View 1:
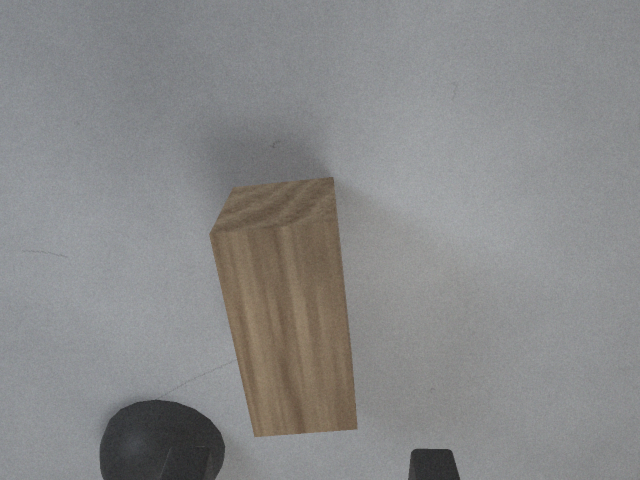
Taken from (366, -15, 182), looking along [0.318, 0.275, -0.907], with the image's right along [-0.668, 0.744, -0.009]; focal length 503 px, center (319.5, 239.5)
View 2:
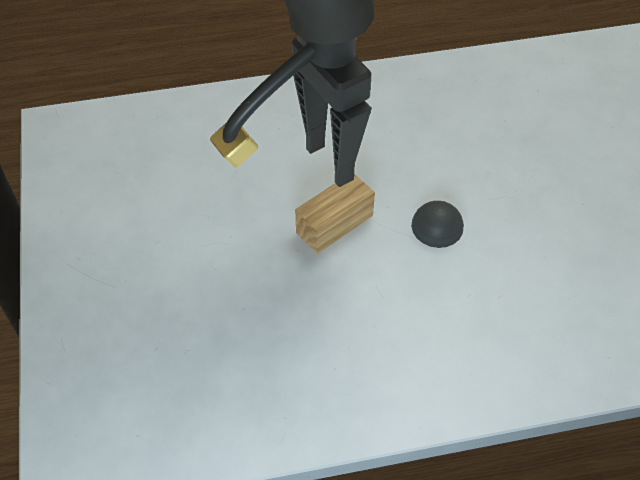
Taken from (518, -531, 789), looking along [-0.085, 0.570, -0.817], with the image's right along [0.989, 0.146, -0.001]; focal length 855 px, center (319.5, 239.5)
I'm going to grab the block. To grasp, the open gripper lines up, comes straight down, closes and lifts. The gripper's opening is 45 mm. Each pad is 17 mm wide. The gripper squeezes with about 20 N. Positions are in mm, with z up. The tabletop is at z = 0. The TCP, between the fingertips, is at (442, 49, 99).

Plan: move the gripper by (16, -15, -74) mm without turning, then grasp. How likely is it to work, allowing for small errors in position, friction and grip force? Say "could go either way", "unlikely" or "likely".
unlikely

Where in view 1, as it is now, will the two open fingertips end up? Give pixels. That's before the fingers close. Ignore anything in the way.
(197, 309) and (319, 310)

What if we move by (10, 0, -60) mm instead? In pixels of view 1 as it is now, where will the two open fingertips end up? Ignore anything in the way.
(231, 346) and (361, 347)

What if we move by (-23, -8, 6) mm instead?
(244, 421) and (467, 423)

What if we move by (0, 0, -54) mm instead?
(247, 337) and (383, 338)

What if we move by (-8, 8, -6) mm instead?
(265, 454) and (451, 456)
